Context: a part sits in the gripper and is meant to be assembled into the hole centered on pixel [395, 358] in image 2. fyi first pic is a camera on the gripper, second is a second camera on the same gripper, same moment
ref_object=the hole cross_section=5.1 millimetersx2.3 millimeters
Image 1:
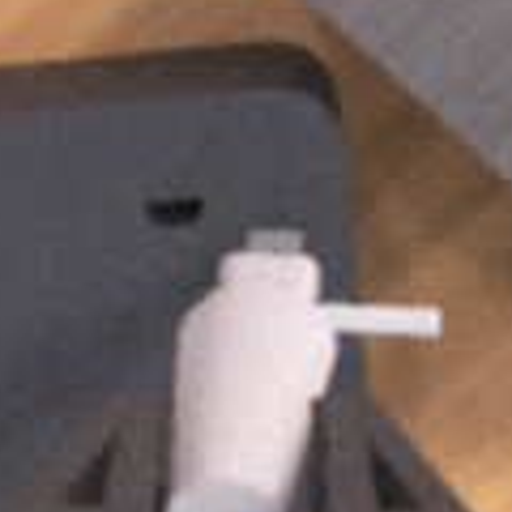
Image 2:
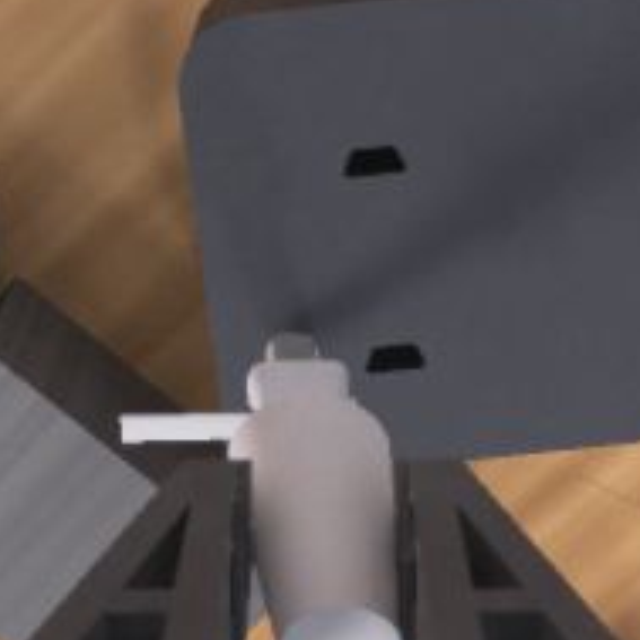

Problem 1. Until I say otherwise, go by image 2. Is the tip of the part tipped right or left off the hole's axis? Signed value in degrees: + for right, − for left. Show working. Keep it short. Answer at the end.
Tip at (290, 339)
50 mm back along its center line: (334, 613)
If it were straight, that would be at (277, 621)
The difference has a component of 57.3 px right
At about 17.13 px/mm, that's 57.3 / 17.13 = 3.3 mm
Its rear end leans asin(3.3 / 50) = 4° that way, so its tip points left
=> -4
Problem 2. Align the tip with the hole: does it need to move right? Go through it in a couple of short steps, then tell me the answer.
Tip at (290, 339), hole at (395, 358)
Gap along the axis ≈ 0.4 mm
Pushed straight in, it lands at (291, 338)
Its miss has a component of 103.6 px left
Scale that way ≈ 12.1 px/mm
Offset = 103.6 / 12.1 = 8.6 mm
=> yes
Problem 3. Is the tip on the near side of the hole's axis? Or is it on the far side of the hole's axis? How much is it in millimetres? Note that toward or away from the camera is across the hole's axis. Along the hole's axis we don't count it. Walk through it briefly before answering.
Image 2: tip at (290, 339), hole at (395, 358)
Image 1: tip at (277, 235), hole at (174, 212)
Let g be the gap along the axis, d the offset away from image 2's camera, and s the offset to the right in image 2
s ≈ -8.6 mm
In image 2 it looks -2.4 mm out along the axis: 0.34 g + 0.94 d + 0.07 s = -2.4
In image 1 it looks 0.9 mm out along the axis: 0.29 g - 0.95 d + 0.14 s = 0.9
Solving: g = 0.5 mm, d = -2.1 mm
=> 2.1 mm to the near side
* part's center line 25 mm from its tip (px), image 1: (257, 342)
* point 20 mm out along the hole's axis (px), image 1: (165, 290)
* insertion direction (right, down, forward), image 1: [0.00, -0.28, 0.96]
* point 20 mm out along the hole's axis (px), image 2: (404, 450)
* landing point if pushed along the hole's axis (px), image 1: (277, 234)
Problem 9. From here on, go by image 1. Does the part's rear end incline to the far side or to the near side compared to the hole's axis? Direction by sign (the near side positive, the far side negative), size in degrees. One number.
-1
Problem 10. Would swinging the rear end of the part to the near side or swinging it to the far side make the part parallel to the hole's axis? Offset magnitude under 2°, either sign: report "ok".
ok
